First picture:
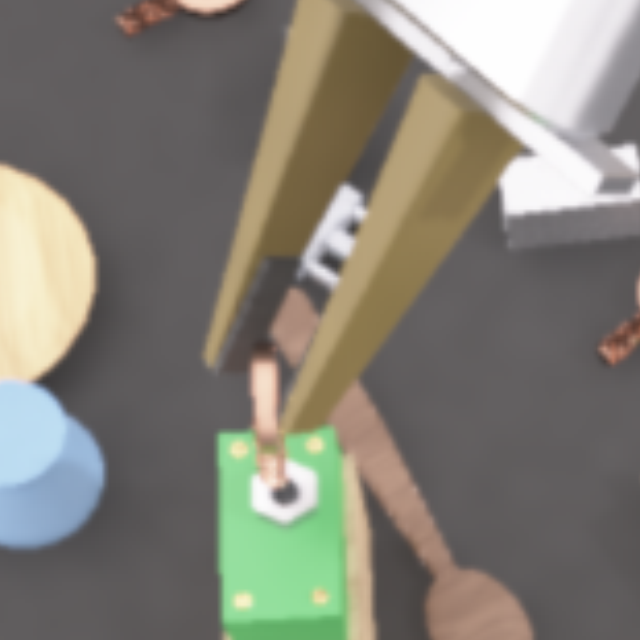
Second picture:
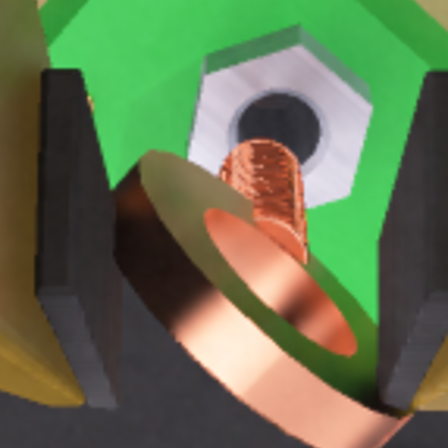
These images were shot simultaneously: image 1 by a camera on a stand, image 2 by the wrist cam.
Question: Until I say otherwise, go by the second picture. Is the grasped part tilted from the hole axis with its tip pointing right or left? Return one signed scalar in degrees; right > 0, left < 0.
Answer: +1
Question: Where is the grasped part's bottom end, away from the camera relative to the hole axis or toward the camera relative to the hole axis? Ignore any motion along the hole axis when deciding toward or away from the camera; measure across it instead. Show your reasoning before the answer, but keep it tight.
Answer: The second picture: tip at [260, 178], hole at [278, 137]
The first picture: tip at [272, 476], hole at [284, 490]
Let g be the gap along the axis, d the offset away from the second picture's camera, and s the offset to the right in the second picture
s ≈ -2.0 mm
In the second picture it looks 3.7 mm out along the axis: 0.4 g + 0.92 d + 0.01 s = 3.7
In the first picture it looks 4.4 mm out along the axis: 0.49 g - 0.48 d - 0.73 s = 4.4
Solving: g = 7.0 mm, d = 1.0 mm
Answer: away
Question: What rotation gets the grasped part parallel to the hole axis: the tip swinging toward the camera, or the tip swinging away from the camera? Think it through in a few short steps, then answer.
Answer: If it were straight, the grasped part would be seen about 25° from end-on
It's seen about 16° from end-on
Its rear end leans 25 - 16 = 9° toward the camera, so its tip points away from the camera
Answer: toward
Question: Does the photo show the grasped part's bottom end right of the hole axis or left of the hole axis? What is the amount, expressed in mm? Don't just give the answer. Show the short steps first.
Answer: Tip at [260, 178], hole at [278, 137]
Gap along the axis ≈ 6.9 mm
Pushed straight in, it lands at [258, 148]
Its miss has a component of 20.5 px left
Scale that way ≈ 10.34 px/mm
Offset = 20.5 / 10.34 = 2.0 mm
Answer: 2.0 mm left
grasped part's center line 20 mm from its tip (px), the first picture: [269, 430]
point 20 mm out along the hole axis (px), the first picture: [274, 453]
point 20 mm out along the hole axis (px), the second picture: [285, 229]
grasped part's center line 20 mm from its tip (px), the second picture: [260, 247]
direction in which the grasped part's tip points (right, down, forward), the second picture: [0.03, -0.47, 0.88]
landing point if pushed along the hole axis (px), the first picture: [276, 488]
